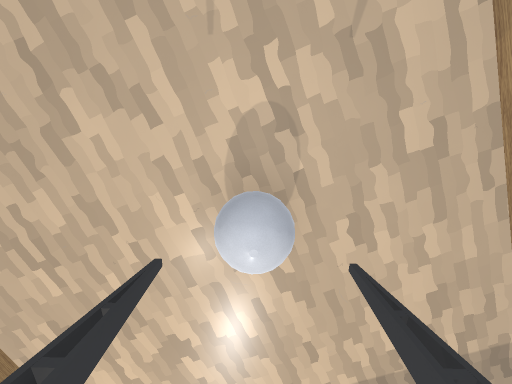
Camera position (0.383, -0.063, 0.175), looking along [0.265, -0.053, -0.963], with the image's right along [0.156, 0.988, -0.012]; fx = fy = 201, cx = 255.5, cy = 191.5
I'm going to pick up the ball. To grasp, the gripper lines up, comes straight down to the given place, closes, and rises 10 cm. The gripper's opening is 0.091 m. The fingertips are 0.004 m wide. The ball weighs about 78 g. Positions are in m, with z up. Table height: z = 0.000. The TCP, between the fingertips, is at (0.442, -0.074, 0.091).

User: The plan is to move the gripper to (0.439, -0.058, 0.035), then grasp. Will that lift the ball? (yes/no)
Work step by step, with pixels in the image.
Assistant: Open fingertips: (216, 209) and (338, 212)
Their height above the table: 0.035 m
Way in: clear.
The fingers overlap it by 0.023 m from their tips.
They meet a corner or a slope.
That's too steep for friction to hold.
Answer: no

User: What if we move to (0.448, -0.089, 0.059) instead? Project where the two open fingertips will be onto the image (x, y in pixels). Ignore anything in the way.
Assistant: (164, 242) and (304, 246)

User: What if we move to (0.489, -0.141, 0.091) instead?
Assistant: (71, 348) and (232, 352)

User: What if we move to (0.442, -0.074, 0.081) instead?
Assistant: (170, 251) and (341, 255)

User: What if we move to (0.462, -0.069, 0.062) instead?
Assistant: (197, 261) and (338, 264)

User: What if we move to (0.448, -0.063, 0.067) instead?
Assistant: (200, 244) and (350, 248)

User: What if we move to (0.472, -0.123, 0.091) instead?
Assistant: (89, 321) and (258, 325)

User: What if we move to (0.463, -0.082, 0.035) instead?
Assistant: (193, 242) and (309, 245)
